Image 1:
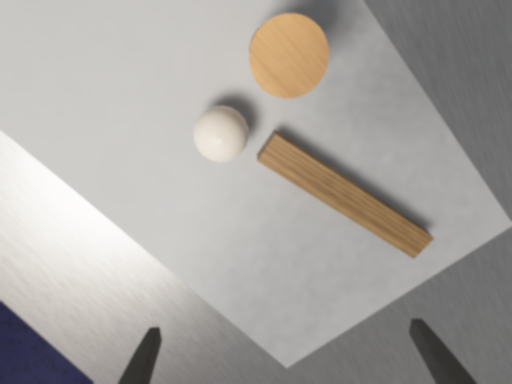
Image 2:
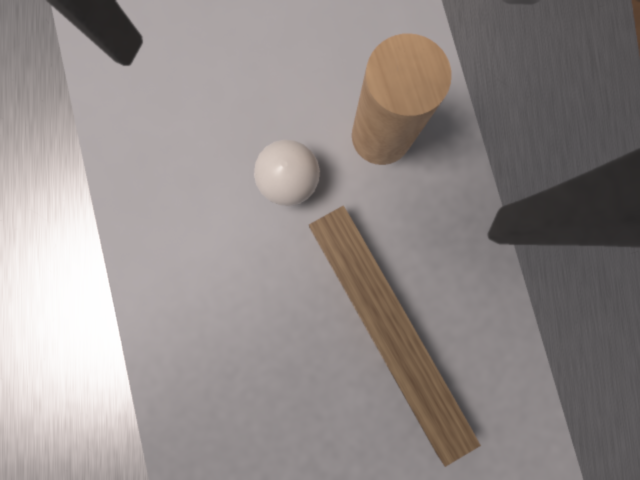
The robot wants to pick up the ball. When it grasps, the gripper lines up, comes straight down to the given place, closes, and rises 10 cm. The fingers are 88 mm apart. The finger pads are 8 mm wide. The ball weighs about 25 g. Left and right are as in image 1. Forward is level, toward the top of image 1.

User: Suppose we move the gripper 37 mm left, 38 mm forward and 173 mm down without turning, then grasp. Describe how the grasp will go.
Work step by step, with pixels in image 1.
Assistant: Open fingertips: (157, 119) and (274, 115)
Their height above the table: 26 mm
Way in: clear.
The fingers overlap it by 14 mm from their tips.
They meet a corner or a slope.
That's too steep for friction to hold.
Answer: It slips out of the fingers as they lift.
